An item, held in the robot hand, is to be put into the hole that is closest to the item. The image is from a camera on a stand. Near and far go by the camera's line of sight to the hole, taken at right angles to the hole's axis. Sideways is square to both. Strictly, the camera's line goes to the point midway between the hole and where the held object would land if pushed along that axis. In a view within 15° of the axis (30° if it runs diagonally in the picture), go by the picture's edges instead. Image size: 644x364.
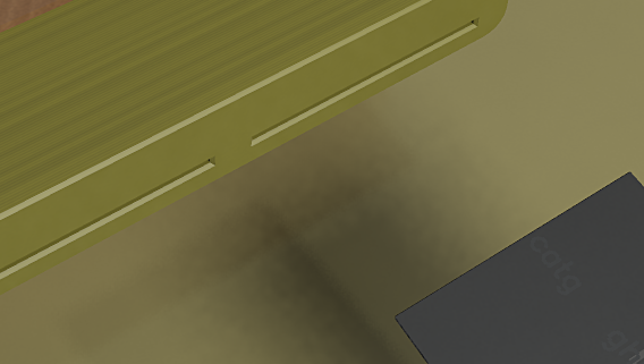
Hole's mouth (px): (369, 79)
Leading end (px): (516, 241)
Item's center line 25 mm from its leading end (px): (606, 352)
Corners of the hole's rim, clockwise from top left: (257, 135), (473, 22), (472, 27), (257, 140)
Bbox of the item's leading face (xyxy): [400, 174, 624, 313]
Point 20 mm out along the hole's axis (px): (432, 145)
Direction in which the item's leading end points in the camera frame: [-0.55, -0.71, 0.44]
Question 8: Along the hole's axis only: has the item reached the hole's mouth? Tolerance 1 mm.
No
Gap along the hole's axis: 45 mm
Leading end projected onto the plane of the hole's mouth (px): (369, 85)
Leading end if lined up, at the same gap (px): (517, 235)
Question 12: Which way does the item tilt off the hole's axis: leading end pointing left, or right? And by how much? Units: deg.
Right, 4.2°
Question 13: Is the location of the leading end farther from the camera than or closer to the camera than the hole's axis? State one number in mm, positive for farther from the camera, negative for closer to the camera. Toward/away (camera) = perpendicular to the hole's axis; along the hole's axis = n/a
+2
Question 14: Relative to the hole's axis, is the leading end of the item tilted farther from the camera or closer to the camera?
Closer
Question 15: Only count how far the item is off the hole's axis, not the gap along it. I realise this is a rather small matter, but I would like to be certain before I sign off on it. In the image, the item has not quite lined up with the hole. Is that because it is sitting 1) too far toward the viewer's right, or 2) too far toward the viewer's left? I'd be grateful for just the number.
2
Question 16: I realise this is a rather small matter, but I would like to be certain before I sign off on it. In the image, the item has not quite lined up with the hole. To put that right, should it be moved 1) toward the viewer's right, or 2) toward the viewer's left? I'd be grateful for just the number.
1
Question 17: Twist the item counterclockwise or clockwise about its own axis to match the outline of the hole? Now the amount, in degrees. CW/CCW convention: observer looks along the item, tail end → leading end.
Clockwise, 3.3°
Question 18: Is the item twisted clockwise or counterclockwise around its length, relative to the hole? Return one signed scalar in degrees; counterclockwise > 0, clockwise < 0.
+3.3
